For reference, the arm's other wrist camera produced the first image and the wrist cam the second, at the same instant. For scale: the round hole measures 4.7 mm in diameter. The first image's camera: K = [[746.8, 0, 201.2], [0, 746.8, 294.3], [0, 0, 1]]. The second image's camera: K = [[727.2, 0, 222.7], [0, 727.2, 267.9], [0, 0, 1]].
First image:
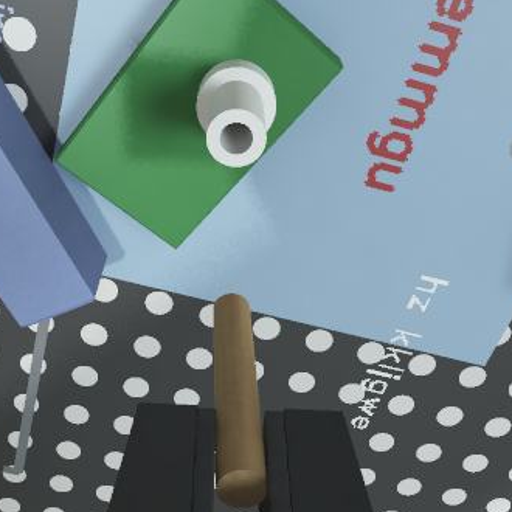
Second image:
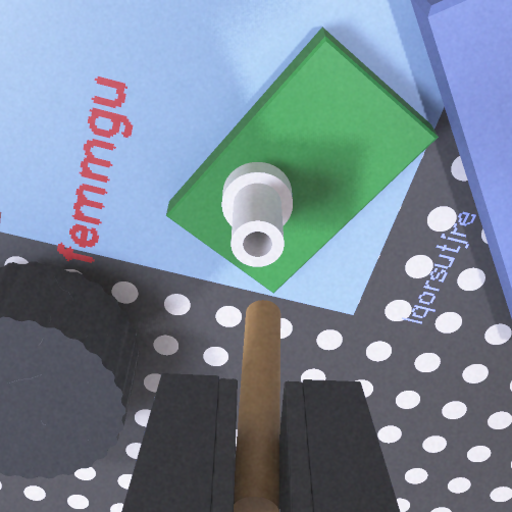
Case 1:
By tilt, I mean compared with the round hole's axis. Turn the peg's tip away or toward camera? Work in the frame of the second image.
away
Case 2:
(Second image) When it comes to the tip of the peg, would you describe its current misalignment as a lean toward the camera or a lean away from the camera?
Toward
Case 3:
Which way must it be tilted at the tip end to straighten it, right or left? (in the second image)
left
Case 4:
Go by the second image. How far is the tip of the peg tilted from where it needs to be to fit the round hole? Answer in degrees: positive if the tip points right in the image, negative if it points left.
+2°
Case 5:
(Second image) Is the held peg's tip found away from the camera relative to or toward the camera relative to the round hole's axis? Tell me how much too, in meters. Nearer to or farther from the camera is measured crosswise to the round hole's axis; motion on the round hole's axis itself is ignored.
0.0085 m toward
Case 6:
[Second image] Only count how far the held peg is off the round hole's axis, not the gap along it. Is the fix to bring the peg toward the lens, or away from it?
Away from the lens, 8.5 mm.
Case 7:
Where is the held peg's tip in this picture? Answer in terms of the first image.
(231, 309)
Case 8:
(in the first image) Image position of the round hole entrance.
(236, 138)
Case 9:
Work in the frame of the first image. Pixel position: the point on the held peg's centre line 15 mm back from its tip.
(236, 391)
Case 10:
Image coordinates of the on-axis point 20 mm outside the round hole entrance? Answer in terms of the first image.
(236, 198)
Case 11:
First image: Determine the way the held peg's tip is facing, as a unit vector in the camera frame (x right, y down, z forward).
[0.00, -0.49, 0.87]
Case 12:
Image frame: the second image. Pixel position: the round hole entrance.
(257, 244)
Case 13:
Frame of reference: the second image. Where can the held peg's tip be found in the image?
(263, 314)
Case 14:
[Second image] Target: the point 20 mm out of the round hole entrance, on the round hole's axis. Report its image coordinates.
(257, 317)
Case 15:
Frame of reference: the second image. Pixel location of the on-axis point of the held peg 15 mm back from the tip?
(259, 405)
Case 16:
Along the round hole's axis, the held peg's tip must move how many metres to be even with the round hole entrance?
0.0311 m
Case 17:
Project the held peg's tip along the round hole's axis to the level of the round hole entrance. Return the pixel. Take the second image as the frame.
(261, 196)
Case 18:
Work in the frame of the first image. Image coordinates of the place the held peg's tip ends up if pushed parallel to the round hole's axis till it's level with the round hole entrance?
(232, 194)
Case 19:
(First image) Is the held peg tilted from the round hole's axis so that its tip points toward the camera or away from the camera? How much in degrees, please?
2° away
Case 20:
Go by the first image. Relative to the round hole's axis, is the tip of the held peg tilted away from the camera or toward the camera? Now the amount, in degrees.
2° away
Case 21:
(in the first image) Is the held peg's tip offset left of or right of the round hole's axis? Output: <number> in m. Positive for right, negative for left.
-0.0006
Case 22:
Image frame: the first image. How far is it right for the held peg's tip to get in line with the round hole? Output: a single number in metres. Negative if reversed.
0.0006
